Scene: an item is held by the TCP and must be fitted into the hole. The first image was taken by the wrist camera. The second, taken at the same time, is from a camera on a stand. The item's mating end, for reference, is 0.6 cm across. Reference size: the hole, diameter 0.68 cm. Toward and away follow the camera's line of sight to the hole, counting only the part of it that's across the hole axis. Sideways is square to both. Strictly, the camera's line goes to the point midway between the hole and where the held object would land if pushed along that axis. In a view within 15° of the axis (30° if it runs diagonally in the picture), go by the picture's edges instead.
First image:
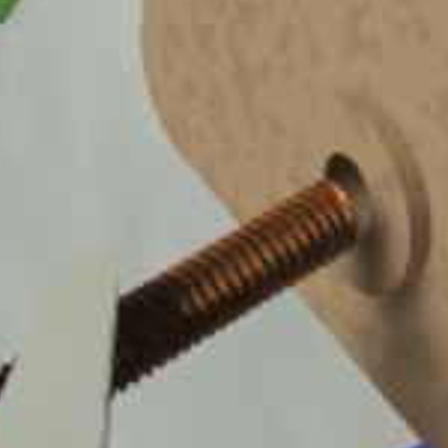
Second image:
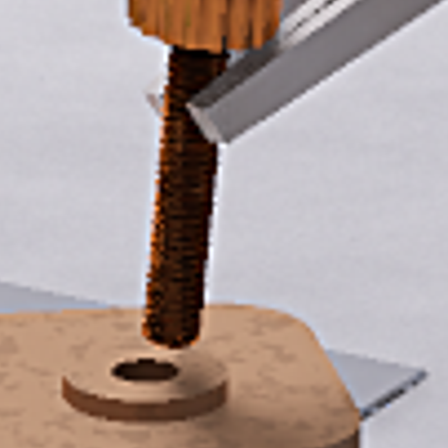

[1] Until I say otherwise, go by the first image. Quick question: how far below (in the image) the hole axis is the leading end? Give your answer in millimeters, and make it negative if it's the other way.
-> 1
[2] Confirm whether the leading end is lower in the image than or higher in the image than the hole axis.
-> lower
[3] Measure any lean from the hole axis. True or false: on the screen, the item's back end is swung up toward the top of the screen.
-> False
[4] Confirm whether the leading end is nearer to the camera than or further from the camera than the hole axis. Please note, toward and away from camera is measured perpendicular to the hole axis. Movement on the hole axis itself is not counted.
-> nearer
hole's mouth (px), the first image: (347, 194)
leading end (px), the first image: (339, 212)
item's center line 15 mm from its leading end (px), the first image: (188, 303)
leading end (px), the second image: (170, 336)
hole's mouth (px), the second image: (145, 371)
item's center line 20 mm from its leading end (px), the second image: (189, 149)
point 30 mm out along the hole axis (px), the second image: (145, 72)
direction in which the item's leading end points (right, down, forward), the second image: [-0.11, 0.86, 0.50]
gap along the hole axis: 3 mm
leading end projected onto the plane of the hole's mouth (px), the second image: (170, 365)
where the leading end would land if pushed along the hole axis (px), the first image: (368, 200)
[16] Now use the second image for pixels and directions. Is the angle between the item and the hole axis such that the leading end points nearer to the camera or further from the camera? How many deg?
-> 8° further
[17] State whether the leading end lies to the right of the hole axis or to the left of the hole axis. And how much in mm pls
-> 2 mm right
